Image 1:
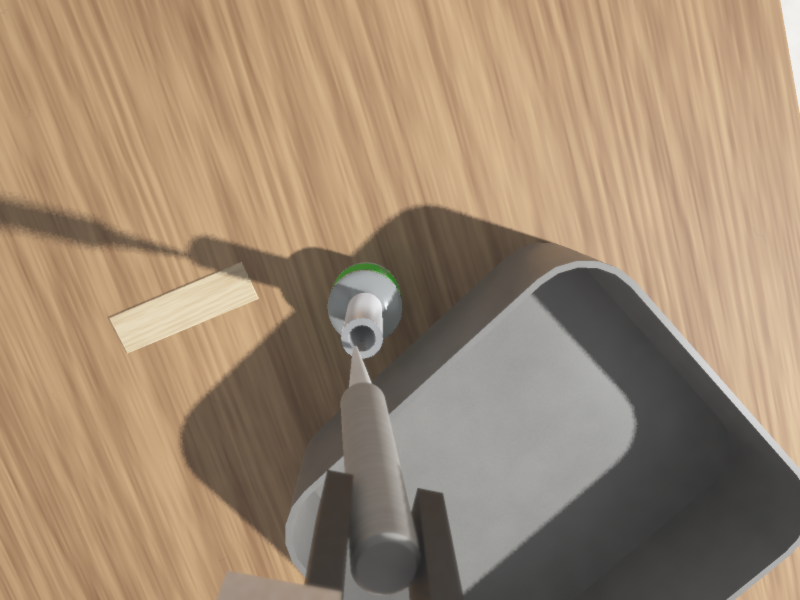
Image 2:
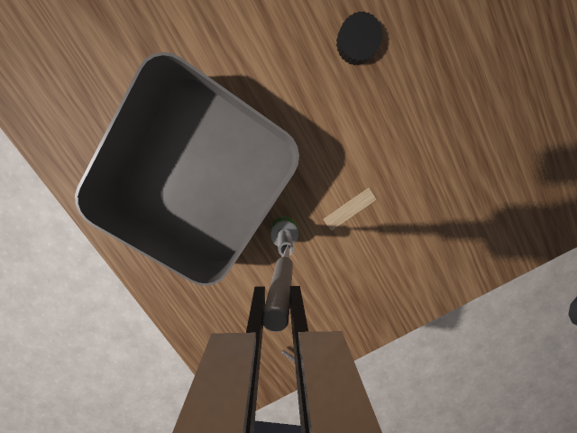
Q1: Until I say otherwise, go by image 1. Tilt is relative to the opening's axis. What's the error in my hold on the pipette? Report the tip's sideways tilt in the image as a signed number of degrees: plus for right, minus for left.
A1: -4.5°

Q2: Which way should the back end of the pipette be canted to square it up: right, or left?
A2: It should be canted left.

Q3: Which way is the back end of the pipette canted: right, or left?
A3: It's canted right.

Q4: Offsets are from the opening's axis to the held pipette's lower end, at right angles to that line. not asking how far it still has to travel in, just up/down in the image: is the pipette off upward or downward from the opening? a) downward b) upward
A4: a

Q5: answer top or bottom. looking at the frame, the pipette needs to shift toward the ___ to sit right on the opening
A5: top

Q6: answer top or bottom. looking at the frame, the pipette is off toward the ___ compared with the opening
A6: bottom

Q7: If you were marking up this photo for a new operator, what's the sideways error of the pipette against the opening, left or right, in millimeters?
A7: Left, 2 mm

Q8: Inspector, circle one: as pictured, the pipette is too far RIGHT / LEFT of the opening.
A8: Left

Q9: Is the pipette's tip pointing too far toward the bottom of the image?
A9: No

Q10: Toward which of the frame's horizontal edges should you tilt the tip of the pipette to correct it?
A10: Toward the bottom edge

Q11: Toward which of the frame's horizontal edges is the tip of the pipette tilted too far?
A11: Toward the top edge
